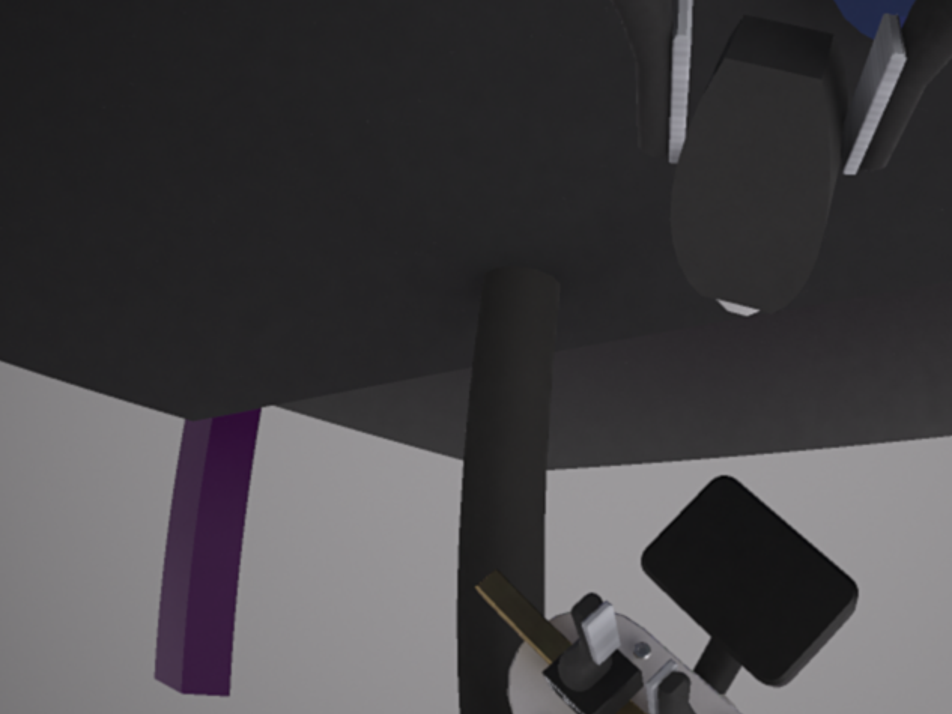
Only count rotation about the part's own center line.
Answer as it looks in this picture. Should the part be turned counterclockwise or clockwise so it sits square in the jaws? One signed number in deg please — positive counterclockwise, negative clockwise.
14.7
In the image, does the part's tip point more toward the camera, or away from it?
Away
